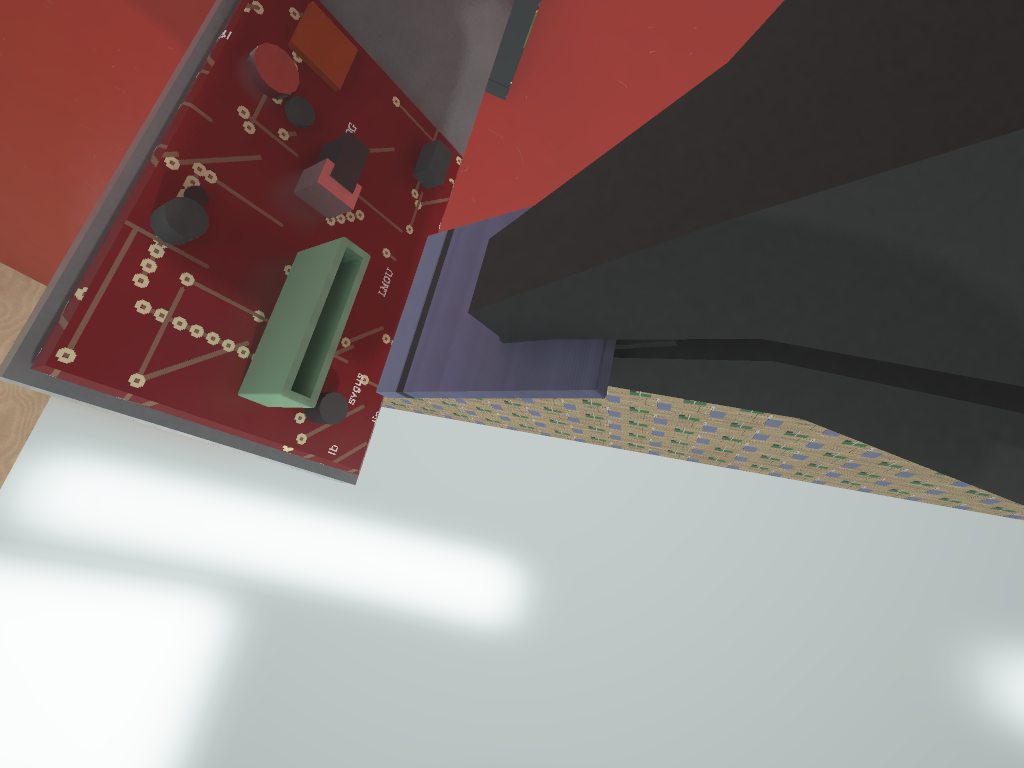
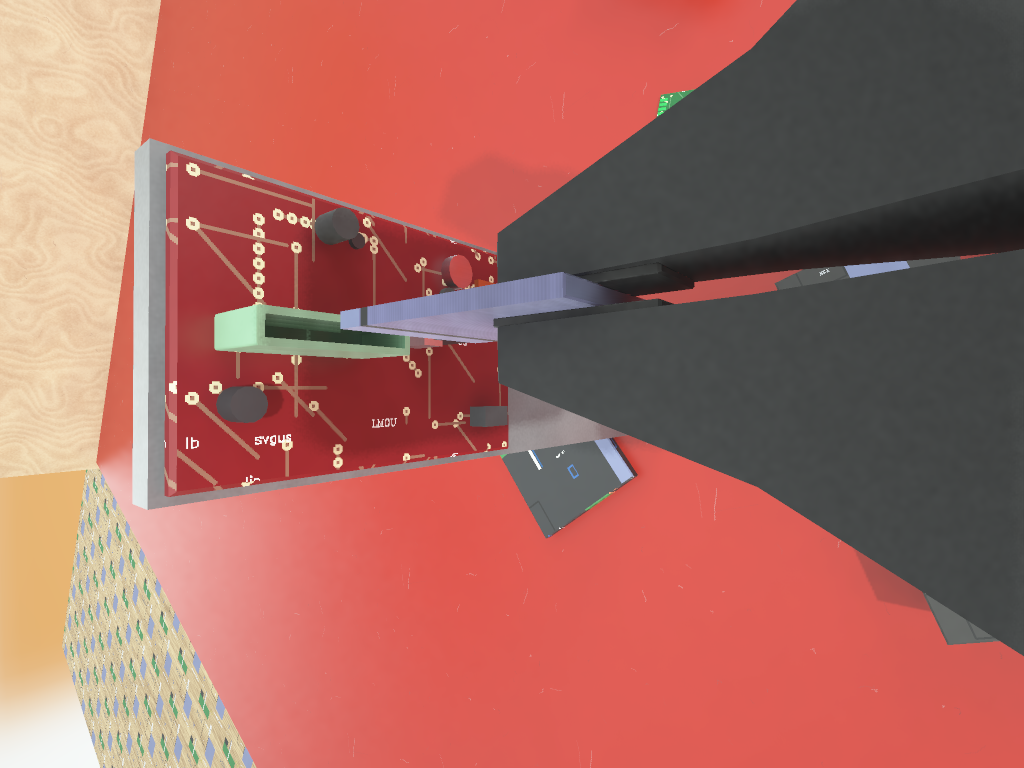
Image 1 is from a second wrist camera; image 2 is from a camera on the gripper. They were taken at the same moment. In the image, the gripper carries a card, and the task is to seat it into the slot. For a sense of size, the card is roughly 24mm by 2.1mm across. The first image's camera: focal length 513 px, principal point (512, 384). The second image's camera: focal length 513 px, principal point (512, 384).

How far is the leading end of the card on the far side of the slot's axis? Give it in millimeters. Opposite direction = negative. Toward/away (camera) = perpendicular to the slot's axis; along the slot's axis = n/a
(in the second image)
-0.6
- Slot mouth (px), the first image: (329, 319)
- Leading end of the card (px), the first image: (408, 313)
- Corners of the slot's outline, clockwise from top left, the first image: (346, 246), (363, 258), (310, 398), (290, 390)
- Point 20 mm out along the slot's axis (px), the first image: (414, 305)
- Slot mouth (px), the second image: (343, 332)
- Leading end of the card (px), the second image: (415, 329)
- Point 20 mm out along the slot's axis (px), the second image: (428, 321)
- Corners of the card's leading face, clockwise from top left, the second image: (339, 311), (474, 330), (474, 343), (339, 329)
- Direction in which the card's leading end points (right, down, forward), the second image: [-0.78, 0.02, 0.62]
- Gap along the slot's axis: 17.9 mm
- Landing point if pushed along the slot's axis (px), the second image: (341, 338)
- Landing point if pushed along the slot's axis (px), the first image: (333, 325)
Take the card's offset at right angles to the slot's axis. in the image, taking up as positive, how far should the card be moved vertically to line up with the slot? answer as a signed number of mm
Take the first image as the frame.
+0.9 mm
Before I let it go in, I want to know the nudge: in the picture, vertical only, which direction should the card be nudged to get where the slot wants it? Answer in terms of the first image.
Up
